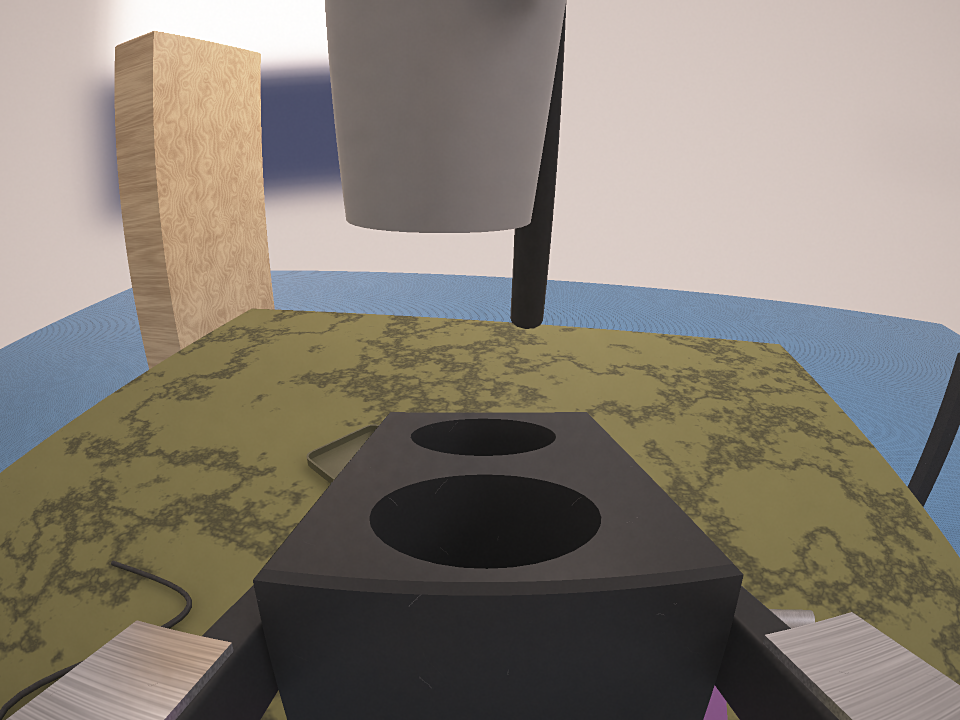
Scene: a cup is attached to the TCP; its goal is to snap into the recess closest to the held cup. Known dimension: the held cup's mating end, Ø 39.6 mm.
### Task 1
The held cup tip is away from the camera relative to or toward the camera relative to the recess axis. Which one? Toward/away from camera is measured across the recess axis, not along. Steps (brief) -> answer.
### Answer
Leading end at (438, 216), recess at (485, 511)
Gap along the axis ≈ 59.9 mm
Pushed straight in, it lands at (440, 486)
Its miss has a component of 25.6 px away from the camera
Scale that way ≈ 1.73 px/mm
Offset = 25.6 / 1.73 = 14.8 mm
Answer: away
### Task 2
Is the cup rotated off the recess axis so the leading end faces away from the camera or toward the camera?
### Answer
away
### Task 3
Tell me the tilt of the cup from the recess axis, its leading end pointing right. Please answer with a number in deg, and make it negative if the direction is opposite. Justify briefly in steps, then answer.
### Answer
Leading end at (438, 216)
30 mm back along its center line: (442, 78)
If it were straight, that would be at (440, 89)
The difference has a component of 3.3 px right
At about 4.64 px/mm, that's 3.3 / 4.64 = 0.7 mm
Its rear end leans asin(0.7 / 30) = 1° that way, so its leading end points left
Answer: -1
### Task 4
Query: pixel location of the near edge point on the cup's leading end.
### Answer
(433, 233)
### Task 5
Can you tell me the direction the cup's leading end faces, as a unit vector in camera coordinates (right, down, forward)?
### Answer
[-0.04, 0.91, 0.42]
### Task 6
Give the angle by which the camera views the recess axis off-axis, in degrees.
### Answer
67 degrees
